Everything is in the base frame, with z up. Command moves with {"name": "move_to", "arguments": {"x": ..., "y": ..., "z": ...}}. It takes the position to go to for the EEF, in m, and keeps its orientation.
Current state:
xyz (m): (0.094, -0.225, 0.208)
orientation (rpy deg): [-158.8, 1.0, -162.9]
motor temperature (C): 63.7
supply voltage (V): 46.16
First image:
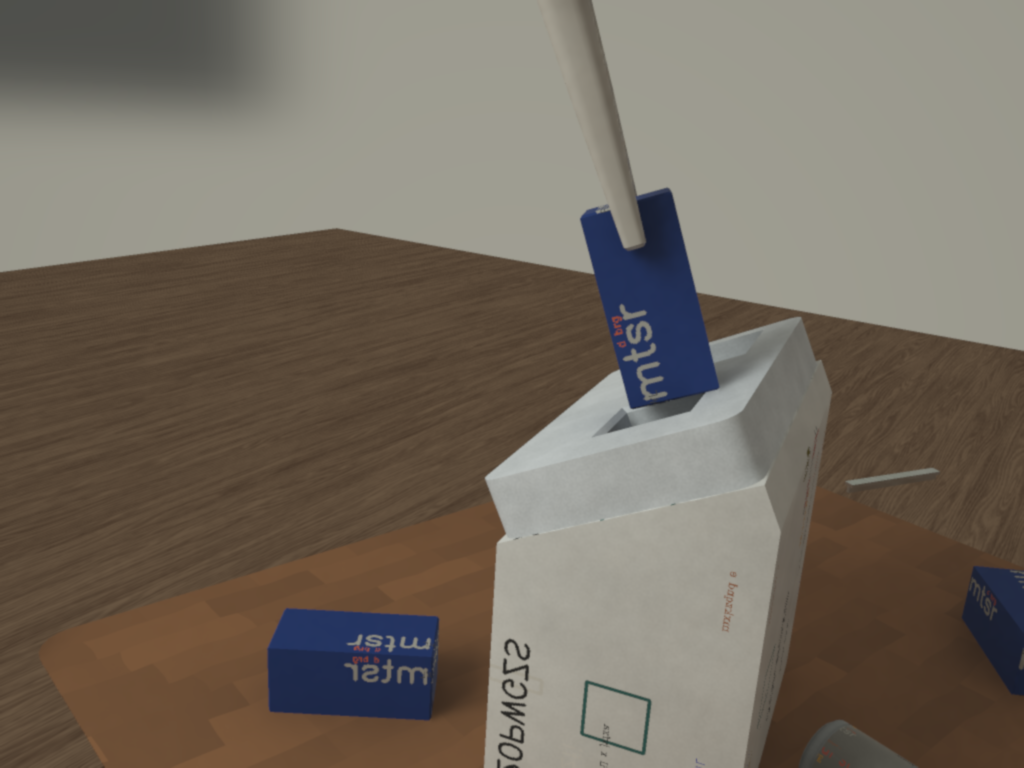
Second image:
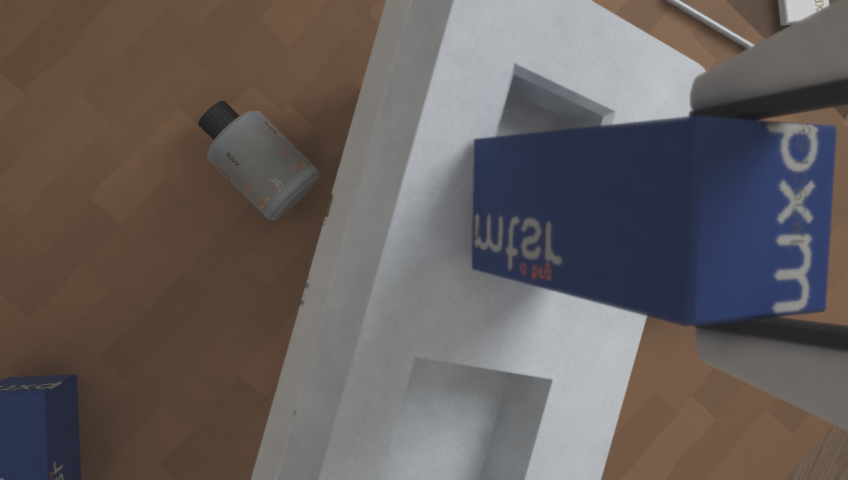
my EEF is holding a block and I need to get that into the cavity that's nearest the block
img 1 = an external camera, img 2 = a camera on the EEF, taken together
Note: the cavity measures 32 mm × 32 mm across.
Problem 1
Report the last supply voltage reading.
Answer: 46.16 V

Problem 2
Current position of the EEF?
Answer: (0.094, -0.225, 0.208)
